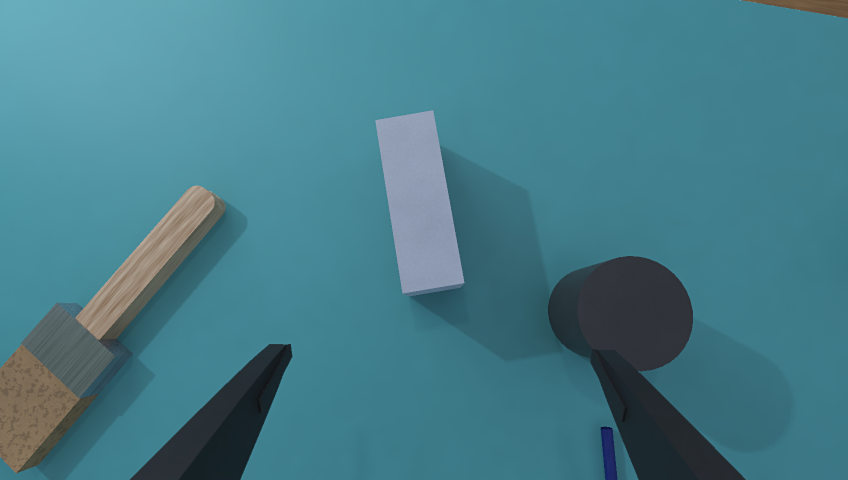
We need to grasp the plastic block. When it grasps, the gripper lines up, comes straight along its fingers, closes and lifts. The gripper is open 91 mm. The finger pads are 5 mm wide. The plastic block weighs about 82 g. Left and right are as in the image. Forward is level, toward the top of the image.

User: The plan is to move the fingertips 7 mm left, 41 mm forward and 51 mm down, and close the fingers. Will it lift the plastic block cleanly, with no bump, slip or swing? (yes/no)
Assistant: no

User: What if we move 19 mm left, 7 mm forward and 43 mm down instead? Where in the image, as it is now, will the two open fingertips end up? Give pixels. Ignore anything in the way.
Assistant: [280, 323] and [504, 326]
